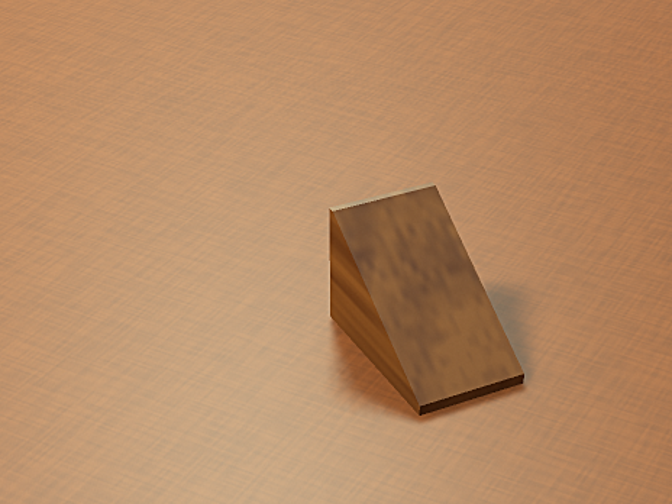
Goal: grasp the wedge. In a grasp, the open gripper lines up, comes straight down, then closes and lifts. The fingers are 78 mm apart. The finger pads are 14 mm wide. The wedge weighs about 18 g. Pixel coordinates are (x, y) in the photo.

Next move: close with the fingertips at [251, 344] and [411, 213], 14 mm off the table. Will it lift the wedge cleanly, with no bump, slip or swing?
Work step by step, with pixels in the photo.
Way in: clear.
The fingers overlap it by 20 mm from their tips.
They meet a corner or a slope.
That's too steep for friction to hold.
Answer: No.
